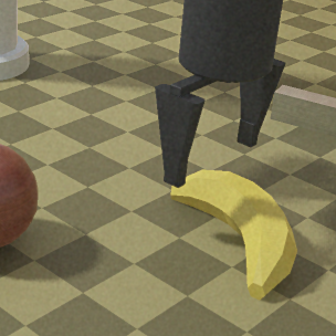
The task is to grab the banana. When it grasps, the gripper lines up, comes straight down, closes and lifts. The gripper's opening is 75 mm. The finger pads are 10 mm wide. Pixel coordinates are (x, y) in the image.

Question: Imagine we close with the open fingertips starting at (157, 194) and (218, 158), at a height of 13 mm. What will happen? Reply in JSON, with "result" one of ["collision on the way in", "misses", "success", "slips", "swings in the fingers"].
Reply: {"result": "slips"}
